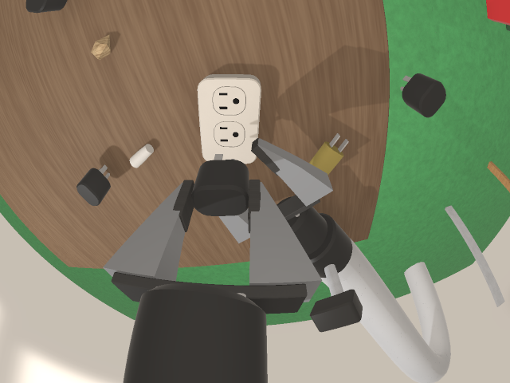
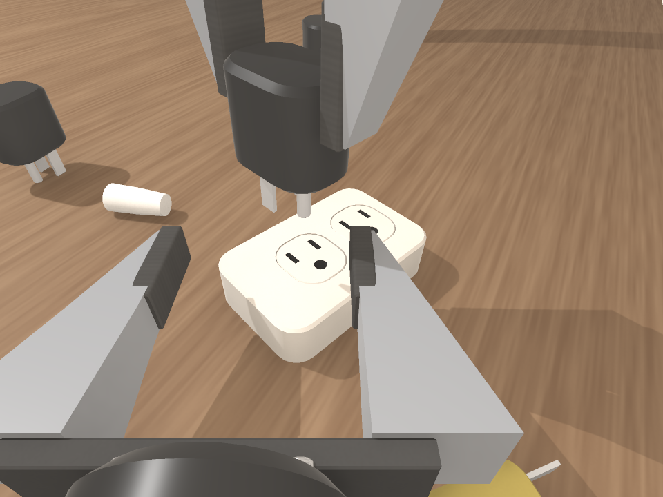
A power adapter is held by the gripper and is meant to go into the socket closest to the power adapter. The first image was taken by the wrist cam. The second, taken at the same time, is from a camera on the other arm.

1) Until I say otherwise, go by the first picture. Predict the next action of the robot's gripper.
Roll the power adapter 3 deg clockwise, as seen from its rear end. Shift the power adapter 1.8 mm left and 9.0 mm towards the camera. Then slide it straight in.
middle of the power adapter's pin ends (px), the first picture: [226, 160]
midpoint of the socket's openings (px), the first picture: [229, 134]
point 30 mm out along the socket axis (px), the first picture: [225, 150]
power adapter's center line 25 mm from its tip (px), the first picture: [223, 179]
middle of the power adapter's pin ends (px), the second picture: [292, 207]
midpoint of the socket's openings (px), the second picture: [311, 257]
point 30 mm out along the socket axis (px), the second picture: [311, 200]
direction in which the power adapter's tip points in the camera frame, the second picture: [-0.04, 0.72, 0.70]
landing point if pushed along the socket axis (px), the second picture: [294, 267]
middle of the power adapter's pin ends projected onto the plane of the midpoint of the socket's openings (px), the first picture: [229, 143]
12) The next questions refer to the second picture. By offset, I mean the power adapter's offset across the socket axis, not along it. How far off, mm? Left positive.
7.0 mm
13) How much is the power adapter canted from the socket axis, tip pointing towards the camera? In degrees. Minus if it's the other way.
-1
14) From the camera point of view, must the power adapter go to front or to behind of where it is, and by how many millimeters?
To behind, 5.9 mm
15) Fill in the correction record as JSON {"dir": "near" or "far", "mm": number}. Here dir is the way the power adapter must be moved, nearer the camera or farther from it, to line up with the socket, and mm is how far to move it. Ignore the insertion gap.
{"dir": "far", "mm": 5.9}
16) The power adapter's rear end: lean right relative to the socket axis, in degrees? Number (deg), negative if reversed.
0
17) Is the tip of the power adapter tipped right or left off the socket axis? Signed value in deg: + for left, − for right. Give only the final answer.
0
